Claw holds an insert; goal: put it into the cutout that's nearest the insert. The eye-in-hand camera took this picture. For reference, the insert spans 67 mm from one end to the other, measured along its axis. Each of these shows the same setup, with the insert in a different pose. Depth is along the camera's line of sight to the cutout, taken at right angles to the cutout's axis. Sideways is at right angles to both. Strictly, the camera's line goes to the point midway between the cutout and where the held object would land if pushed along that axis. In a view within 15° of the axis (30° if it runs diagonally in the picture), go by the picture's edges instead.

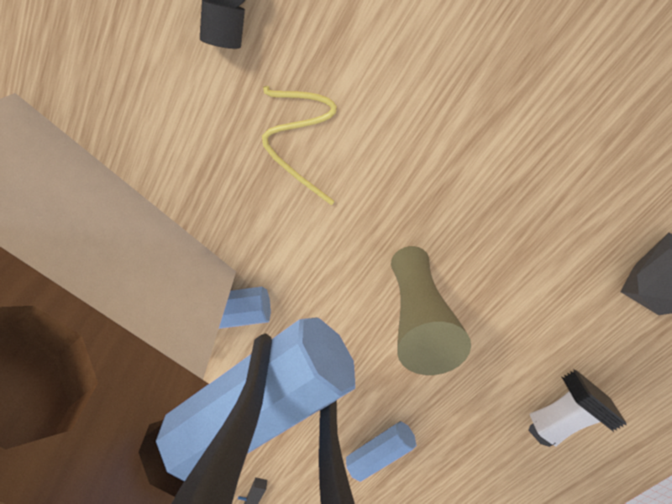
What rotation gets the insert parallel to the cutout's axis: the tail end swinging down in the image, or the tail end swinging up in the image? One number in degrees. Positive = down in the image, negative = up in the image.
0.0

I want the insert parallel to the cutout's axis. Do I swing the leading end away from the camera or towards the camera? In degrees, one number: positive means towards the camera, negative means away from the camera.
0.0

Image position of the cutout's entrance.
(174,454)

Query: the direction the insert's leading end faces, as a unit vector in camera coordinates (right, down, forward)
[-0.74, 0.57, 0.35]

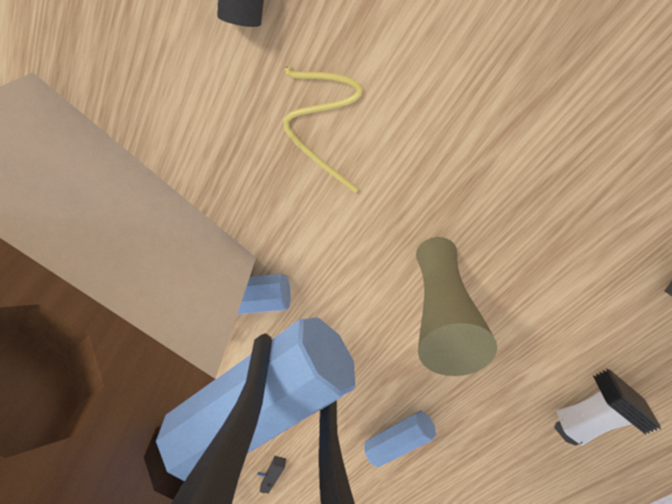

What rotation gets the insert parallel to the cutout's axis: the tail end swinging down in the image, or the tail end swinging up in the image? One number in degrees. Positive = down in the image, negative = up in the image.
3.0

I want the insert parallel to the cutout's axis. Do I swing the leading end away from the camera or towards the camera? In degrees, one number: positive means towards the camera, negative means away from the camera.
-4.4

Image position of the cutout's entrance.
(181,458)

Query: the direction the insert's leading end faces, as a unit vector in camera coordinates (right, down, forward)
[-0.74, 0.57, 0.35]

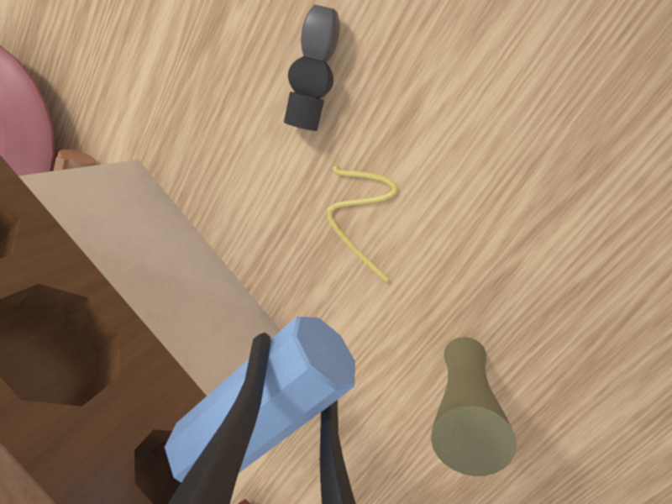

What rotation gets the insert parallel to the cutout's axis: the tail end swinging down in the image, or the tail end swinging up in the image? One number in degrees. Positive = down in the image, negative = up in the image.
4.9

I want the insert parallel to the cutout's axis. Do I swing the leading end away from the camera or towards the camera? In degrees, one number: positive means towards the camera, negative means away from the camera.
1.7

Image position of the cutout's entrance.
(168,466)

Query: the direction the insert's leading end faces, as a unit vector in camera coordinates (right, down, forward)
[-0.68, 0.64, 0.36]

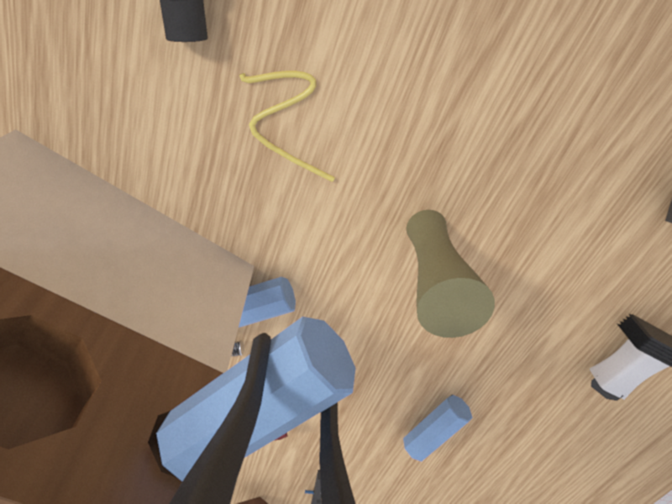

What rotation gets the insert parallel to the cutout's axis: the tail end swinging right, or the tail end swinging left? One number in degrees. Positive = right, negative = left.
-10.2

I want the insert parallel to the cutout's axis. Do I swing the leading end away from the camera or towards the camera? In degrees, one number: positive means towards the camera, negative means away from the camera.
-5.2

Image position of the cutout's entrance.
(186,442)

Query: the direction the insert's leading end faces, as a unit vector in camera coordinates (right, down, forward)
[-0.74, 0.57, 0.35]
